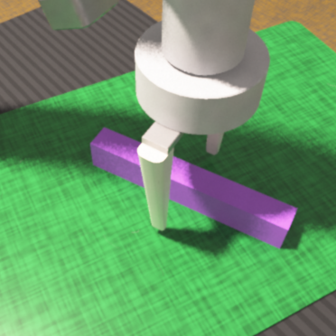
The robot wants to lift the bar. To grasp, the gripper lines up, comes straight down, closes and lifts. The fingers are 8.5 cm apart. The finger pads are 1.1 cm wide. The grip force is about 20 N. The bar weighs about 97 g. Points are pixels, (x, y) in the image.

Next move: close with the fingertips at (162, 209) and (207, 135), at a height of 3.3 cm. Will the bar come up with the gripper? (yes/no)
no
